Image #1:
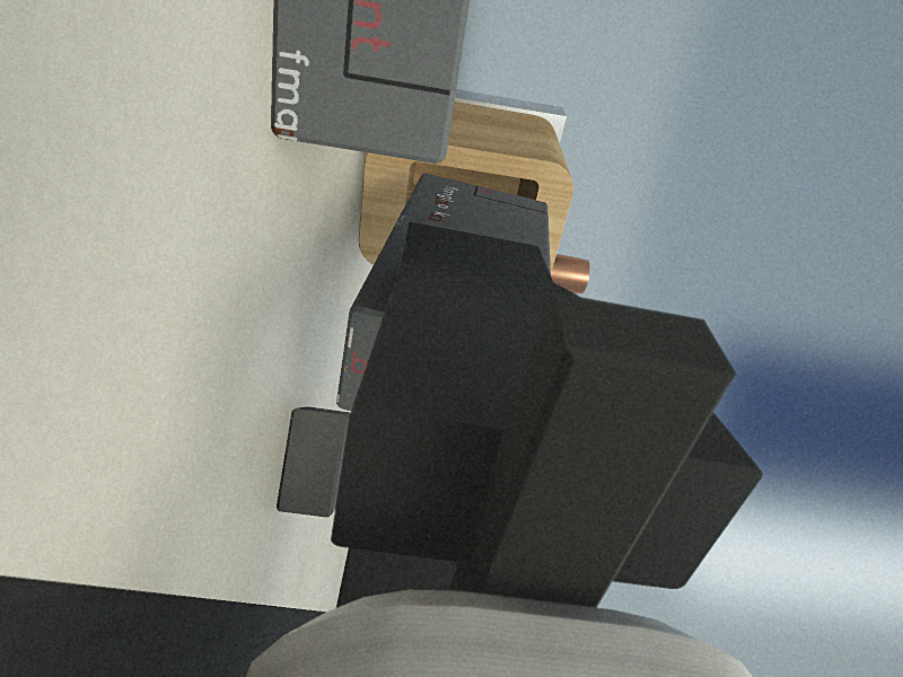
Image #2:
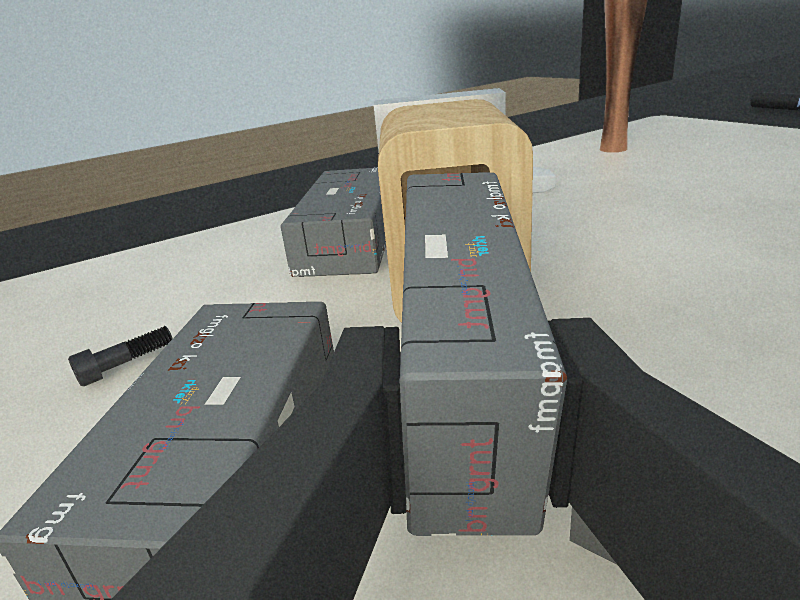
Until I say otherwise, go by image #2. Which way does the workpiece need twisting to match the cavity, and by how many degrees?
Counterclockwise, 3°
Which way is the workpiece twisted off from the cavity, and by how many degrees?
Clockwise, 3°
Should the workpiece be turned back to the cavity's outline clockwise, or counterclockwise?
counterclockwise
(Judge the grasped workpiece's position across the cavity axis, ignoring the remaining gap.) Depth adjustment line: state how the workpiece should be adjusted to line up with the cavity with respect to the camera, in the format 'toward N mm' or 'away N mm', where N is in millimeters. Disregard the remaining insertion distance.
away 2 mm
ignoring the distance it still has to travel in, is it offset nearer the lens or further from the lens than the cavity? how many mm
nearer the lens, 2 mm
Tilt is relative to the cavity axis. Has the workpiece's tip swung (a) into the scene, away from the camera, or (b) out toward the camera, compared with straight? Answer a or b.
b
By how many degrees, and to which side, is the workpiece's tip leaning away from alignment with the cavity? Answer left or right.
4 degrees, right
